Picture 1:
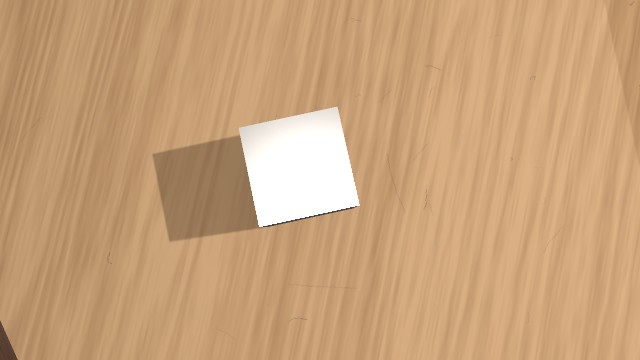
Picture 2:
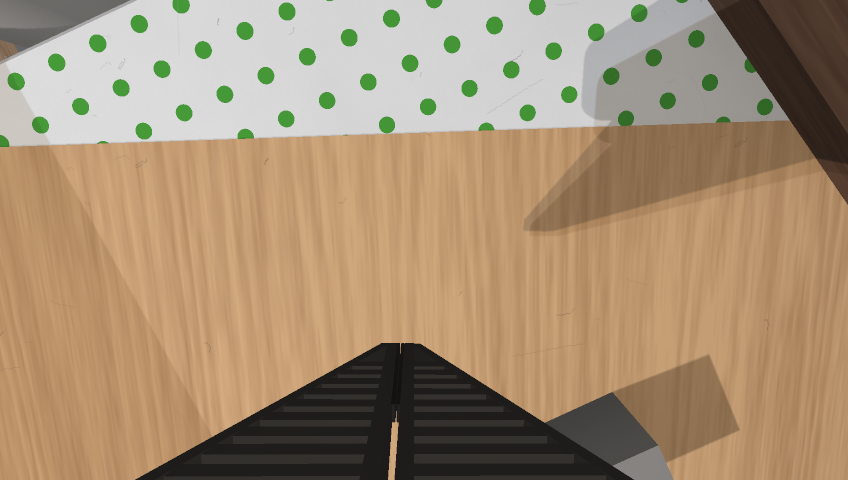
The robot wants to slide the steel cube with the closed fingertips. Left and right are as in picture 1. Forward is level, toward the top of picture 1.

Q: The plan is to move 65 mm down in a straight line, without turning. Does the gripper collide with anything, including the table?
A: Yes.
